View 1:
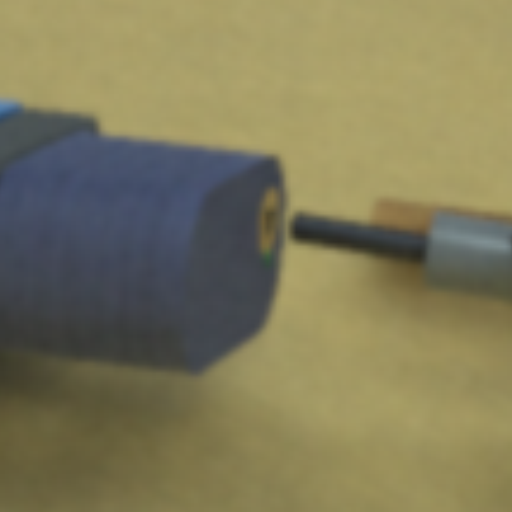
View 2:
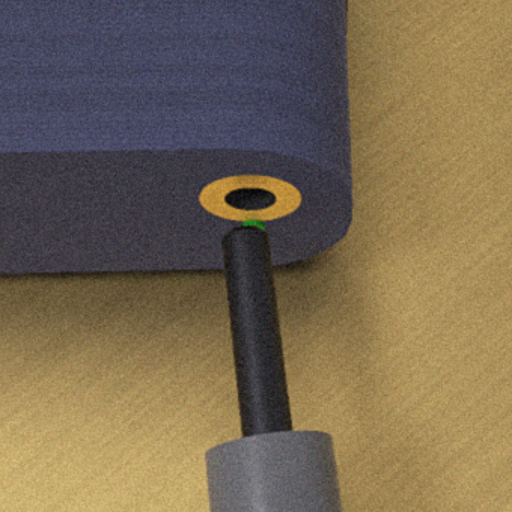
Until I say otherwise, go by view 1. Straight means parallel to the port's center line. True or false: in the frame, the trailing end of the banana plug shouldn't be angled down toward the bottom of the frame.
True
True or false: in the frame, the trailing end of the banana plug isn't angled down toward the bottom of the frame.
False
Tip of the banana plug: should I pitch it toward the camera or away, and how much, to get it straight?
Away, 7.2°
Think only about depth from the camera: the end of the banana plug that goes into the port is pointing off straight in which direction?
Toward the camera
